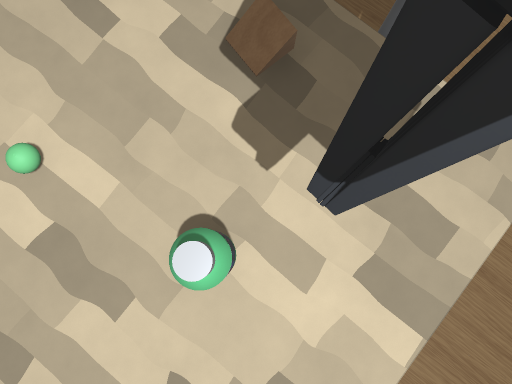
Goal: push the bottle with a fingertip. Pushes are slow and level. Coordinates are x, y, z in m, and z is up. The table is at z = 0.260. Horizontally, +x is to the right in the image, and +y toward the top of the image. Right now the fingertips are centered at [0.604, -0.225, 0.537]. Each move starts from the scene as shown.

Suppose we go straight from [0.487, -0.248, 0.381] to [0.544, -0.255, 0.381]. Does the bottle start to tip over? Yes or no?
Yes

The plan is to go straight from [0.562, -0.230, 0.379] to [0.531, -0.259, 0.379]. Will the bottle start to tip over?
Yes.
